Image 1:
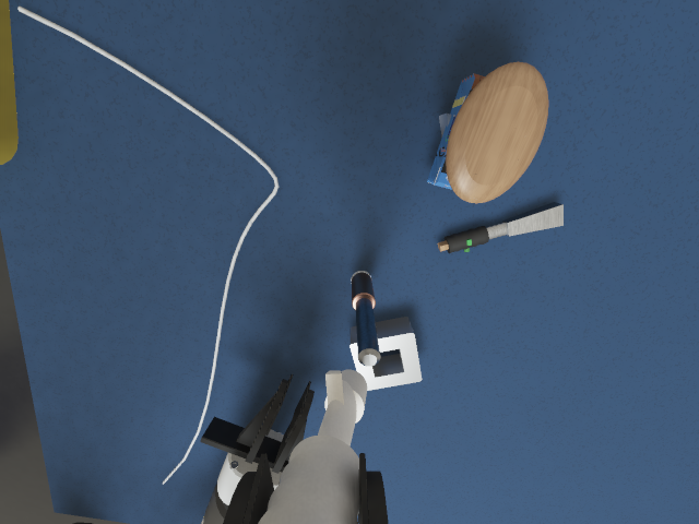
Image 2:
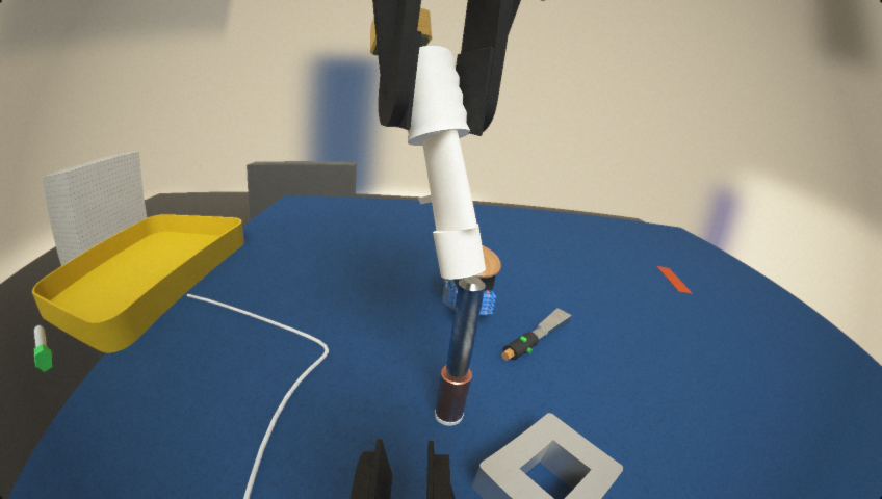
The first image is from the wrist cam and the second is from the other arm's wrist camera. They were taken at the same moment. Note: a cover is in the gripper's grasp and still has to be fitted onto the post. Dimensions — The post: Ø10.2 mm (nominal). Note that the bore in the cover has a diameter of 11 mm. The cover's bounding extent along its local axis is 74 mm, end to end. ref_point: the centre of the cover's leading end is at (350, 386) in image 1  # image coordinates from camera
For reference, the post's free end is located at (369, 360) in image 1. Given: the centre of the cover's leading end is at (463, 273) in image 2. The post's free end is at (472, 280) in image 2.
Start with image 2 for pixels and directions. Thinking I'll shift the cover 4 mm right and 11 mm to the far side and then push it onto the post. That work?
Not yet. Swing the cover's rear end 18° right and 12° to the near side, pivoting on its leading end. Then make that move, and push it straight on.
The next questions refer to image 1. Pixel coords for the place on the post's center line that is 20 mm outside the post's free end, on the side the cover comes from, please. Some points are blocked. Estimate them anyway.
(373, 398)
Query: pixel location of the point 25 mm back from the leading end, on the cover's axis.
(339, 423)
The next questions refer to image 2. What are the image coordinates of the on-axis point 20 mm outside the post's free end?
(480, 229)
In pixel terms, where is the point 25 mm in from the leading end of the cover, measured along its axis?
(450, 198)
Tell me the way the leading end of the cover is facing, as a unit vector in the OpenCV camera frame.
[0.18, 0.97, 0.15]
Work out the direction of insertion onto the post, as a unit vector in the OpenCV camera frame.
[-0.10, 0.92, 0.38]
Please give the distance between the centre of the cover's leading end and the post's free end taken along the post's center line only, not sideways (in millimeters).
8
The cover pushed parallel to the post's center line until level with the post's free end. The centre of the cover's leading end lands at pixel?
(460, 292)
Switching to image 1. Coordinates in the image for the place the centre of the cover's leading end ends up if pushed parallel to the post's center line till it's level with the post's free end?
(349, 372)
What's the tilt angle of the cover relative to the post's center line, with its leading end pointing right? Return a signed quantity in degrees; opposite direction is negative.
+8
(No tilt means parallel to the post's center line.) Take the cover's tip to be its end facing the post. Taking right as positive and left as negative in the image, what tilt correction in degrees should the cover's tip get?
-8°
